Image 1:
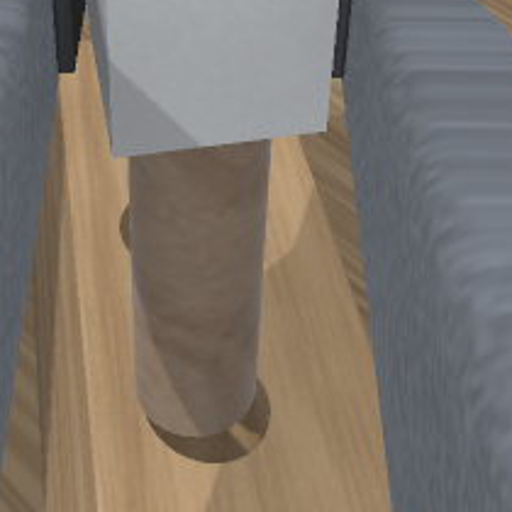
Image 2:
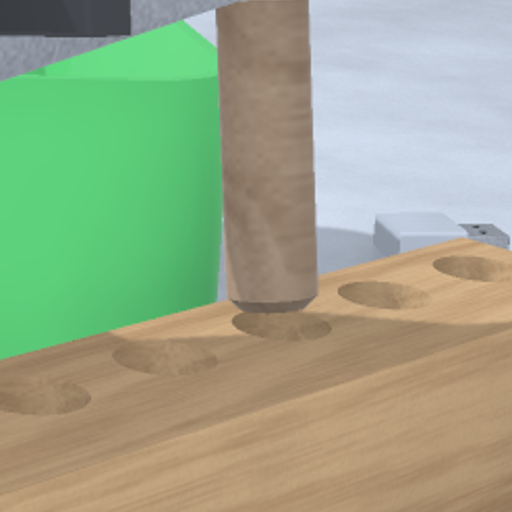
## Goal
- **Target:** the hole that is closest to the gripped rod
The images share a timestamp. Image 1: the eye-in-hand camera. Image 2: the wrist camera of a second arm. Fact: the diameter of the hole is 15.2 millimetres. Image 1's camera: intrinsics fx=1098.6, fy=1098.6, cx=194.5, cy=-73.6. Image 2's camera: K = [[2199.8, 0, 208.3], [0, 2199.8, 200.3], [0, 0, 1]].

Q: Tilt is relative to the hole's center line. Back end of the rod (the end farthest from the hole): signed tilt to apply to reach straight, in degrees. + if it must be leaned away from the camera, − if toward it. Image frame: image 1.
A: 2.7°
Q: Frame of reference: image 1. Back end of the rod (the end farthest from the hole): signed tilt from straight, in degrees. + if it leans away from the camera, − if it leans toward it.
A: -2.7°
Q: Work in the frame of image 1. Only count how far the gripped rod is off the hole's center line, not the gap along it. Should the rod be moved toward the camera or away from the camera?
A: away from the camera
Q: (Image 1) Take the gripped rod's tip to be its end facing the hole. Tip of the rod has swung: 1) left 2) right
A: 2
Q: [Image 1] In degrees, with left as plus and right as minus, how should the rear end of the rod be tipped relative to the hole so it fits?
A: -9.5°
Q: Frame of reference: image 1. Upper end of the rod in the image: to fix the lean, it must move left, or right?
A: right
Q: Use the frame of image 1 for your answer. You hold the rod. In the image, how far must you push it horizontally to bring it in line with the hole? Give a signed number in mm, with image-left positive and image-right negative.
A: -1.6 mm
